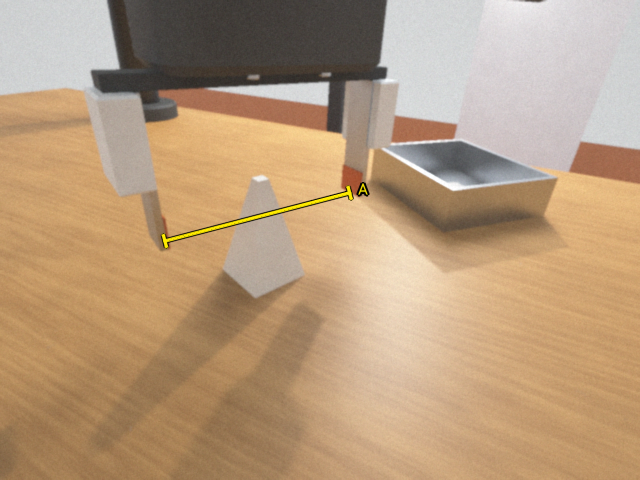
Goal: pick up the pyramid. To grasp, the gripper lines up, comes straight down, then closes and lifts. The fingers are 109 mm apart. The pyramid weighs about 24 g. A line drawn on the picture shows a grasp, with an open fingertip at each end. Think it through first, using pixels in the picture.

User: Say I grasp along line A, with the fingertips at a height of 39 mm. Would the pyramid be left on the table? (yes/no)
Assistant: Open fingertips: [164, 240] and [349, 192]
Way in: clear.
The fingers overlap it by 18 mm from their tips.
Width at the pads: 15 mm
Once gripped, the pads press on it about 15° from head-on.
Weight: about 24 g
Center of mass: [262, 246], 2 mm horizontally from the middle of where it's gripped
The pads can hold that.
Answer: no
